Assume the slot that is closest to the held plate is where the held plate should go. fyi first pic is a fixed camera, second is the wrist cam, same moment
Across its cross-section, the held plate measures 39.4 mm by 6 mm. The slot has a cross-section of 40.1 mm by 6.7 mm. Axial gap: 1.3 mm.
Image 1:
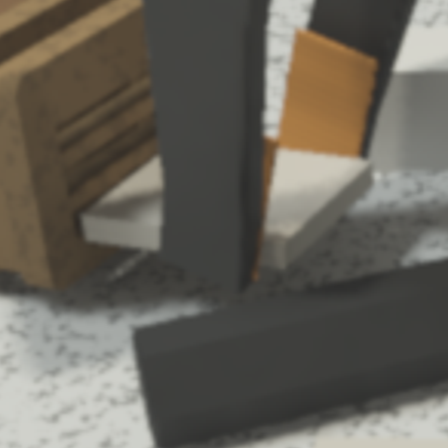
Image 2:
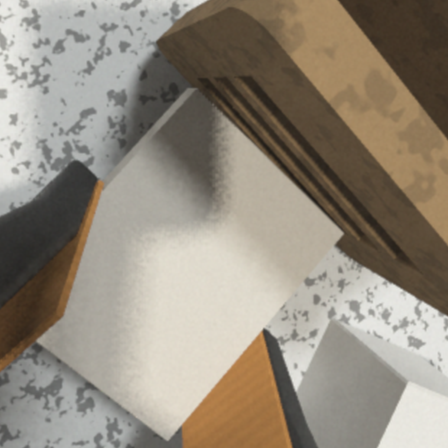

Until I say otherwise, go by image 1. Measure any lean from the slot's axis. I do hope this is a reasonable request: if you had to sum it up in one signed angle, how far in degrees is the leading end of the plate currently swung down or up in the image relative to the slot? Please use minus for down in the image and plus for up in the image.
-1.7°

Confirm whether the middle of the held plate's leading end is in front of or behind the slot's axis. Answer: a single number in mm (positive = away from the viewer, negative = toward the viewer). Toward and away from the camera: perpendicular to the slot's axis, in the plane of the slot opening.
-0.3

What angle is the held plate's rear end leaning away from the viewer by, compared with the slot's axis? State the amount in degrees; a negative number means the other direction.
+2.8

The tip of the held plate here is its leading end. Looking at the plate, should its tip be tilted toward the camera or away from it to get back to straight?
away

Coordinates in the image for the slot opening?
[131, 185]

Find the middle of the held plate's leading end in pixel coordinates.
[135, 187]

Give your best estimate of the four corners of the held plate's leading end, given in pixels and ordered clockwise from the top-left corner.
[80, 215], [182, 137], [185, 161], [85, 239]

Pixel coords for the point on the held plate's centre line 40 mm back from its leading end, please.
[292, 208]

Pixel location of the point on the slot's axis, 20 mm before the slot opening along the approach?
[206, 198]

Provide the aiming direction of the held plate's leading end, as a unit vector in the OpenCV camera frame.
[-0.94, -0.10, 0.32]

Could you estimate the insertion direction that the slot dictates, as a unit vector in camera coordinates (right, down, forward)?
[-0.92, -0.12, 0.37]

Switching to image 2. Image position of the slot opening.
[273, 157]

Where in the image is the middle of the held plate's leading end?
[267, 161]

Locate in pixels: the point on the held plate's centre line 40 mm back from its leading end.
[119, 328]

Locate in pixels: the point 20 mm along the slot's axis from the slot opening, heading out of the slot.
[196, 235]

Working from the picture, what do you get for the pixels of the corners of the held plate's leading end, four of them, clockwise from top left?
[188, 87], [197, 87], [344, 232], [327, 224]

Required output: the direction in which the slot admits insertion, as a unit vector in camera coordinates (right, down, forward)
[0.71, -0.70, 0.10]

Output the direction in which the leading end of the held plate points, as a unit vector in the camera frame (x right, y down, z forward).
[0.67, -0.74, 0.09]

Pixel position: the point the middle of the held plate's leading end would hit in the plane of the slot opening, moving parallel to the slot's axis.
[272, 156]

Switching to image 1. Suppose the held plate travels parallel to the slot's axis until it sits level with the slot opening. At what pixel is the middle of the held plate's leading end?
[130, 186]
